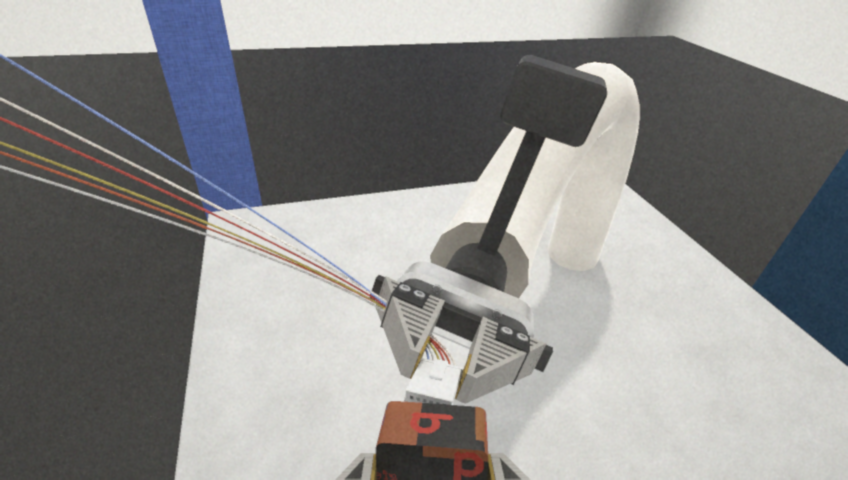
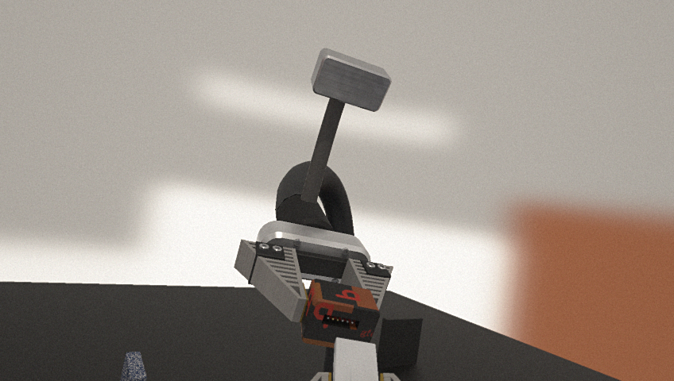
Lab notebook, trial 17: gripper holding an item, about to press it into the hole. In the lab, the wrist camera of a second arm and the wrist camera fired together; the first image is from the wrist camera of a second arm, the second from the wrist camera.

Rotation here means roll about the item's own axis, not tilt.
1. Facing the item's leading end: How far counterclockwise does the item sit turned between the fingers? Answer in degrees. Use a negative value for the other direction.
12

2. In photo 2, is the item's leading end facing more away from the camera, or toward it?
away

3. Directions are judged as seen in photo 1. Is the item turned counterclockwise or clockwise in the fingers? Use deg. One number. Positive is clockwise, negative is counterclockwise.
-12
